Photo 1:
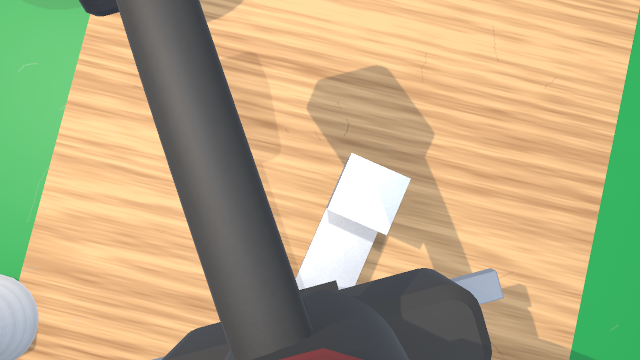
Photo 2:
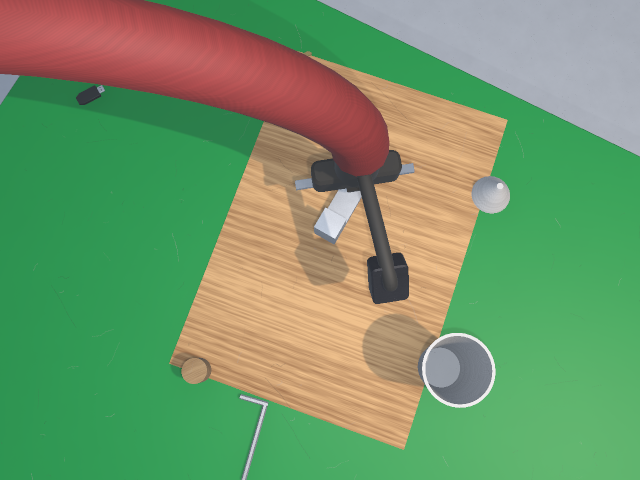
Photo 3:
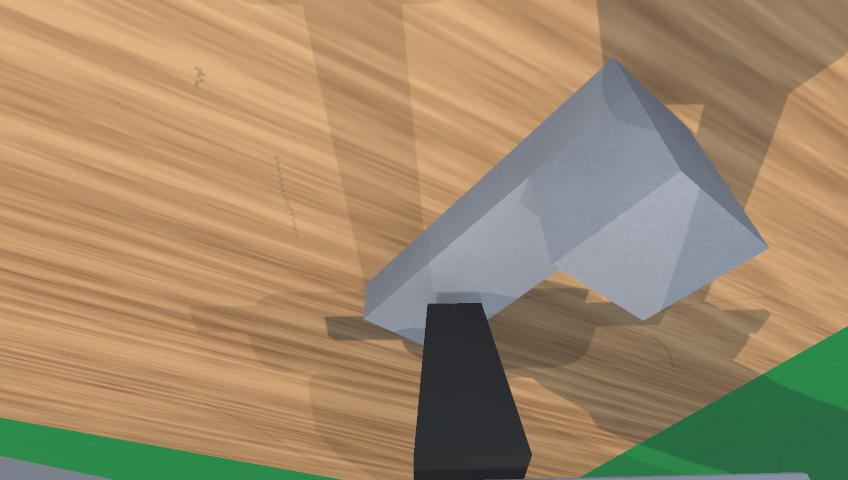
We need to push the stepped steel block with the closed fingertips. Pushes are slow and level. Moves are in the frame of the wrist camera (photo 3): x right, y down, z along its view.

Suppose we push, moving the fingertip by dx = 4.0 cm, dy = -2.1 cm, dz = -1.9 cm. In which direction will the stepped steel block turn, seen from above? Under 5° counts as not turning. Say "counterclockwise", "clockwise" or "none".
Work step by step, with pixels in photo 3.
The push goes from (453, 313) to (648, 226).
In photo 3, it goes mostly right.
The center of mass is at (551, 225). Projected to the push's height, it's at (554, 236).
The push's line passes below the center of mass.
Pushing right, below the center of mass, turns it counterclockwise.
Answer: counterclockwise

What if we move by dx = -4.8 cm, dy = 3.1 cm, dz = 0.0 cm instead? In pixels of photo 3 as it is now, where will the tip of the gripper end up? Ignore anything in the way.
(258, 438)

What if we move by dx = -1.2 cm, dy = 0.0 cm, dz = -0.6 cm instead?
(402, 316)

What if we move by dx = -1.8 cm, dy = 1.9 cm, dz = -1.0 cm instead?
(374, 401)

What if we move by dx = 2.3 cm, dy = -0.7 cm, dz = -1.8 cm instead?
(566, 292)
